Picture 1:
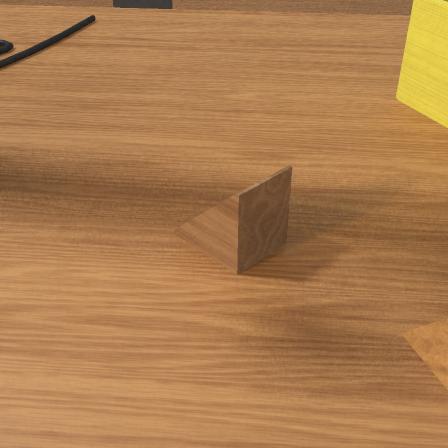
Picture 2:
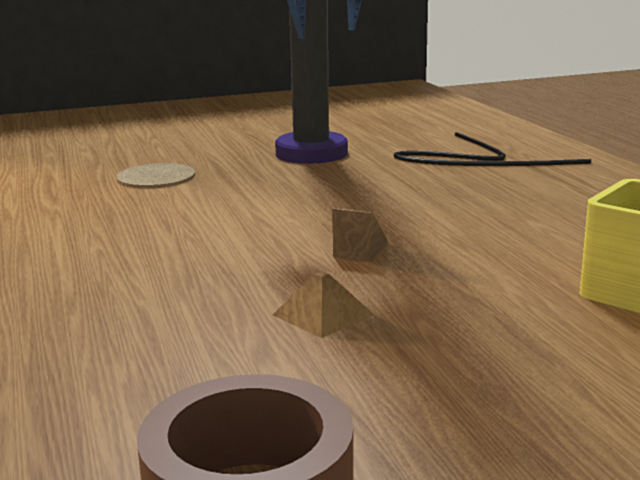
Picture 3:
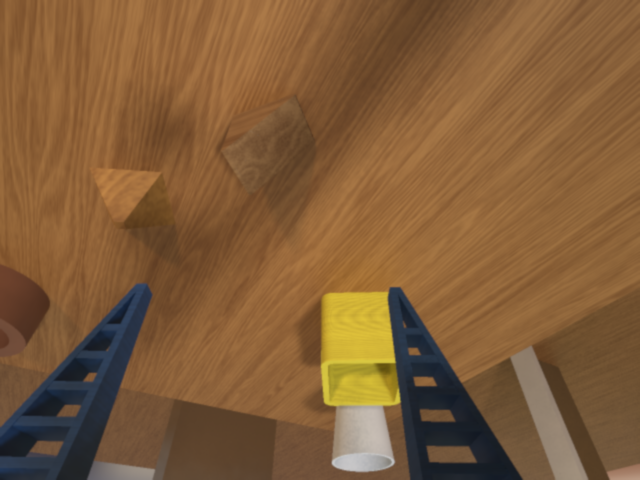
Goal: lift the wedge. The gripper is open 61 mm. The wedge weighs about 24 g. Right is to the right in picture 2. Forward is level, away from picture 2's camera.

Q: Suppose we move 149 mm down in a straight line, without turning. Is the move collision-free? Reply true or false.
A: true
